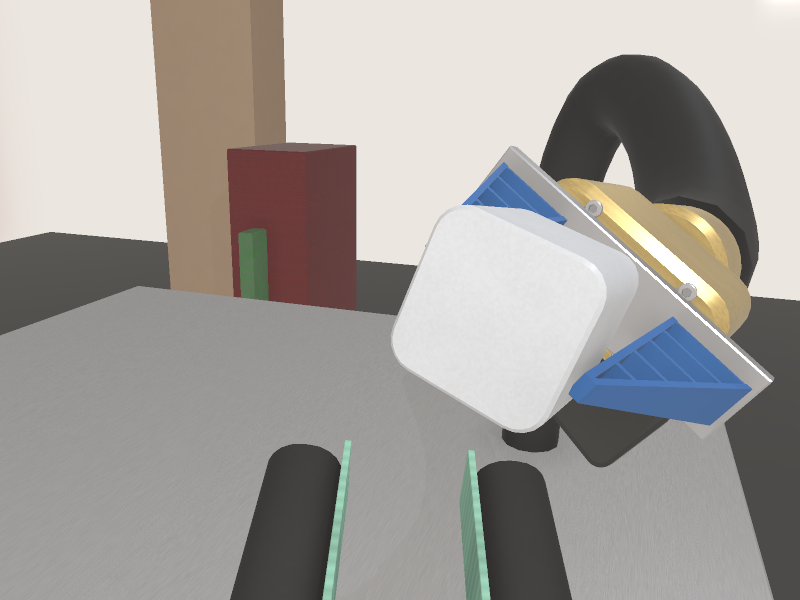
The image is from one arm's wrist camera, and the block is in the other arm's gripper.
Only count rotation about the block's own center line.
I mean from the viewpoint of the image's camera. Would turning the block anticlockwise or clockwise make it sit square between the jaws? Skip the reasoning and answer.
clockwise
